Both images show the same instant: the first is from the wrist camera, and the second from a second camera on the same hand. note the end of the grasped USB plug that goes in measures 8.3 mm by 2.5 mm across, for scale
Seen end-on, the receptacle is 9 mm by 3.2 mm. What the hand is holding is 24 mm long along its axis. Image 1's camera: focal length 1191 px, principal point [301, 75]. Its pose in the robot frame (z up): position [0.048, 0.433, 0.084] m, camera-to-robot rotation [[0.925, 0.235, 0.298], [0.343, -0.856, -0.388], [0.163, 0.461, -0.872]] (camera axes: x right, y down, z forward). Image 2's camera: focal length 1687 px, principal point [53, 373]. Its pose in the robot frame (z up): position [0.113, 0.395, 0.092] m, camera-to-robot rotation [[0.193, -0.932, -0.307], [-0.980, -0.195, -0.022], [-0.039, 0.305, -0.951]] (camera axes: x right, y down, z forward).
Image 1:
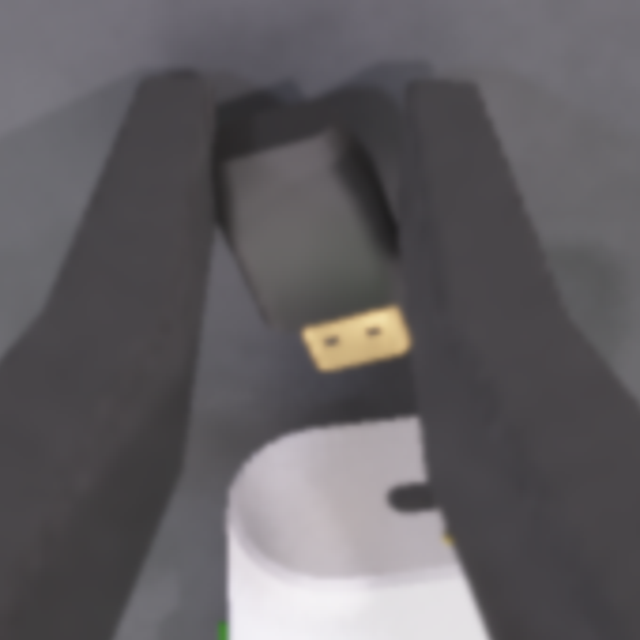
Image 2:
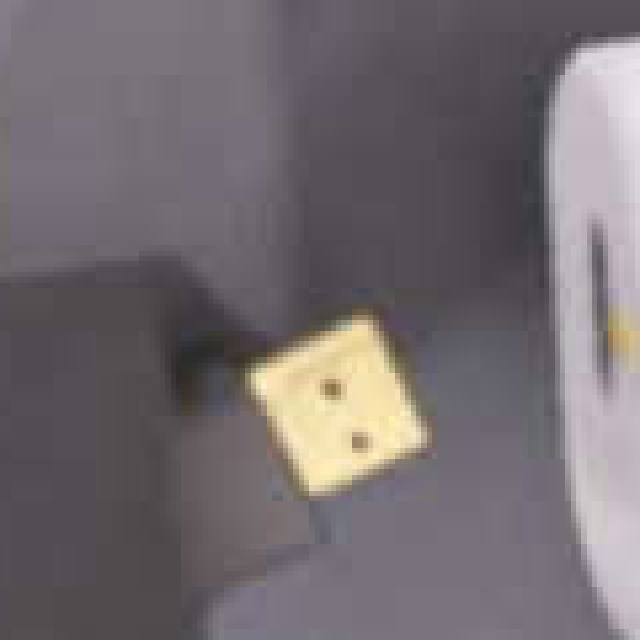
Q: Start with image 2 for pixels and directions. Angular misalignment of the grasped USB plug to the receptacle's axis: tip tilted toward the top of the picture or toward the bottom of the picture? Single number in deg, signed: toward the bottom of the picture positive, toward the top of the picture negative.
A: -19
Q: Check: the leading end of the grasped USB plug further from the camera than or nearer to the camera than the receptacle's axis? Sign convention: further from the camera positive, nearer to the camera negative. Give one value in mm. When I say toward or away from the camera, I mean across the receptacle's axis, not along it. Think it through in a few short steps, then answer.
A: Image 2: tip at [398, 377], receptacle at [601, 310]
Image 1: tip at [363, 352], receptacle at [439, 494]
Let g be the gap along the axis, d the offset away from image 2's camera, and s the offset downward in image 2
s ≈ 2.0 mm
In image 2 it looks 10.5 mm out along the axis: 0.97 g + 0.23 d = 10.5
In image 1 it looks -7.4 mm across the axis (right is positive): -0.61 d - 0.79 s = -7.4
Solving: g = 8.6 mm, d = 9.5 mm
Answer: +9.5
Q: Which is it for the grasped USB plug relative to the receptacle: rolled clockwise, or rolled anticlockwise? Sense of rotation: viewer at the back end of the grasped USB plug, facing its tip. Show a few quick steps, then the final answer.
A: Across its tip, its midline runs from [368, 315] to [426, 436]
Matched to the receptacle, that would run from [365, 311] to [430, 442]
So it's rolled about 10° clockwise
Answer: Clockwise
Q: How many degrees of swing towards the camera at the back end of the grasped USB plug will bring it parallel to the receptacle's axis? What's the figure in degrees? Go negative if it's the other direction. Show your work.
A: If it were straight, the grasped USB plug would be seen about 83° from end-on
It's seen about 89° from end-on
Its back end leans 89 - 83 = 6° further from the camera, so its tip points nearer to the camera
Answer: +6
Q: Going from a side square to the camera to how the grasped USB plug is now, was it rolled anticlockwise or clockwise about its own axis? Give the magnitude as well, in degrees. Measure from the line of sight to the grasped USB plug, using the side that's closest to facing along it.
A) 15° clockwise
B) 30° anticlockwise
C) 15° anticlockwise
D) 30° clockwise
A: D
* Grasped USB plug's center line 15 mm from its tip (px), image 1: [309, 222]
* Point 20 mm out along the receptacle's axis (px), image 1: [456, 302]
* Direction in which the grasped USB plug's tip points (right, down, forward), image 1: [0.31, 0.80, 0.51]
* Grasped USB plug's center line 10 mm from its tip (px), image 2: [227, 459]
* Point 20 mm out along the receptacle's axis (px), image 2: [175, 366]
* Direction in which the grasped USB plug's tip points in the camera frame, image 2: [0.88, -0.44, -0.15]
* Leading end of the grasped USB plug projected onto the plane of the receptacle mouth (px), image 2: [562, 355]
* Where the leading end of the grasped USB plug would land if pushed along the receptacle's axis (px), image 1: [360, 427]
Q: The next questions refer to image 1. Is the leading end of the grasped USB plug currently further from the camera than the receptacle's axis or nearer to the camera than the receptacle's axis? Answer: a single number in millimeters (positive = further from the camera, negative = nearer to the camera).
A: +6.8
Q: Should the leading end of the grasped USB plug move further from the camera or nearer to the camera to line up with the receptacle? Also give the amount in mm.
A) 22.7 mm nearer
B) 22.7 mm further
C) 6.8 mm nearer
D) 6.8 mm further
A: C
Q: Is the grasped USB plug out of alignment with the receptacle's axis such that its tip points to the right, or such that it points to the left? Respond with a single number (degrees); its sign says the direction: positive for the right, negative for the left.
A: +18
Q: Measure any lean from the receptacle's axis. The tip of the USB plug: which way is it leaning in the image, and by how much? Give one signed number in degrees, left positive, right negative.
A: -18°
